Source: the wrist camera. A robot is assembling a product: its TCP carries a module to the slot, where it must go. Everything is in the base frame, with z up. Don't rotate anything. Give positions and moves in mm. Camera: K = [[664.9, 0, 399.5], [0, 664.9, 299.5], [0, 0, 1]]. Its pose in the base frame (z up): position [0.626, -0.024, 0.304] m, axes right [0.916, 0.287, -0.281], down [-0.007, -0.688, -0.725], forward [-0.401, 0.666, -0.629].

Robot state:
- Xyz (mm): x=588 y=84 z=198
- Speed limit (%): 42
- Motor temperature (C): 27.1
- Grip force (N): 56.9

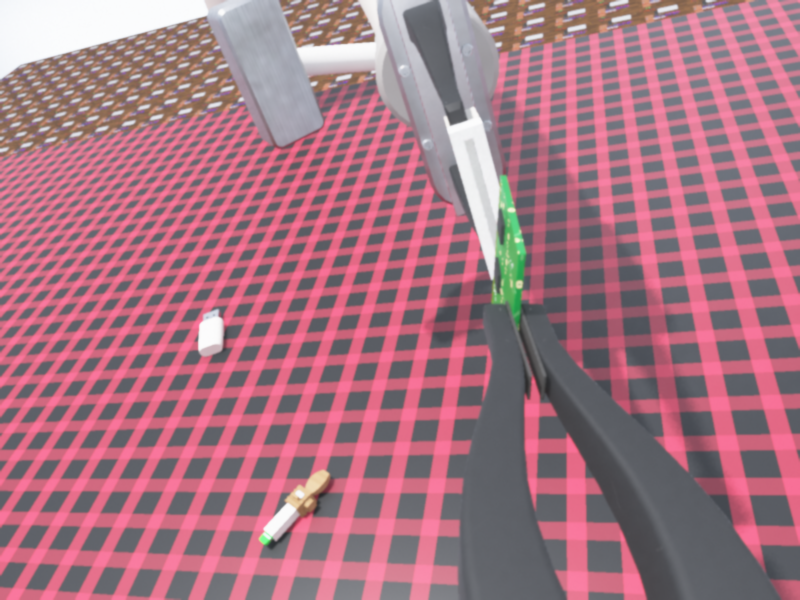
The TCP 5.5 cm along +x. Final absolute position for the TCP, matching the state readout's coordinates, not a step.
x=643 y=84 z=198
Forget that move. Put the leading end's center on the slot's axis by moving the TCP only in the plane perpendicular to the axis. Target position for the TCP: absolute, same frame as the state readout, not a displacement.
x=587 y=85 z=205
